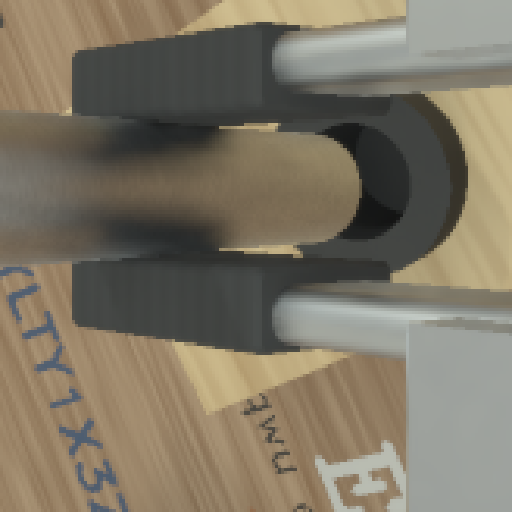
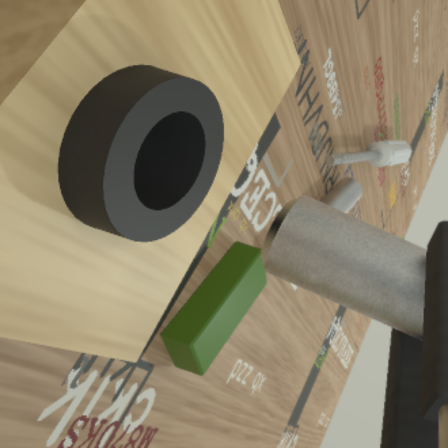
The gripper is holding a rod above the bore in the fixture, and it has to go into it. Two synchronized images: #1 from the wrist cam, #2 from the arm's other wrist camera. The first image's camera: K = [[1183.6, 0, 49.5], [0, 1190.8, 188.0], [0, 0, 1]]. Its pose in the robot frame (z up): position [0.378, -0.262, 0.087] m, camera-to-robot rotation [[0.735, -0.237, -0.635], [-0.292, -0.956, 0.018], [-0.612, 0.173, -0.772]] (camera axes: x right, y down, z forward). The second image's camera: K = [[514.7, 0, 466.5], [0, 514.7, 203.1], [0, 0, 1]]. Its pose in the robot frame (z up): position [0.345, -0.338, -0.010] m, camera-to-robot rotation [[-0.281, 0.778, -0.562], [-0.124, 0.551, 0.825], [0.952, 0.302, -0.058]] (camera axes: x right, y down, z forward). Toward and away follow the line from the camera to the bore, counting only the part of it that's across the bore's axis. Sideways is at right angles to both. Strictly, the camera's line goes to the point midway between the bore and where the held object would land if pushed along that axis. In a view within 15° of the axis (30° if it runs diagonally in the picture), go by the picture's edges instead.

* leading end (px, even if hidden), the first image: (315, 188)
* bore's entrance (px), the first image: (352, 181)
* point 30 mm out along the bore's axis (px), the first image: (244, 226)
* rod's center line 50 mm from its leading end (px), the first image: (51, 188)
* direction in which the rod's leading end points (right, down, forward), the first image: [0.63, 0.00, 0.78]
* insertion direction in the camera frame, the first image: [0.61, -0.17, 0.77]
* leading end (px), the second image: (278, 229)
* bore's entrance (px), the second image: (172, 161)
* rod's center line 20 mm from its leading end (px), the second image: (400, 283)
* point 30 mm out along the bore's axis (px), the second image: (354, 220)
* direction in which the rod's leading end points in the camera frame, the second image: [-0.91, -0.42, -0.06]
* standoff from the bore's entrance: 19.8 mm
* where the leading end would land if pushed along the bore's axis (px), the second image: (157, 189)
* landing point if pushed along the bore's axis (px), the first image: (381, 162)

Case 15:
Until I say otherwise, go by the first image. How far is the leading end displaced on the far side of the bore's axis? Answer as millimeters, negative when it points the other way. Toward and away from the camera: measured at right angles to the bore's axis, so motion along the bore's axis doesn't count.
-4.8

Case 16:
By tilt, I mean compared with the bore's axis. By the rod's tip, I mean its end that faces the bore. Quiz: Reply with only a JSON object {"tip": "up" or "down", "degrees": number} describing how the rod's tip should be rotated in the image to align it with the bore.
{"tip": "up", "degrees": 9}

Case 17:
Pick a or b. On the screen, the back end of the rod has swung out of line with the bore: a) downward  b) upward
b

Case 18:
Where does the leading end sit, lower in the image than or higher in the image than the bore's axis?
higher
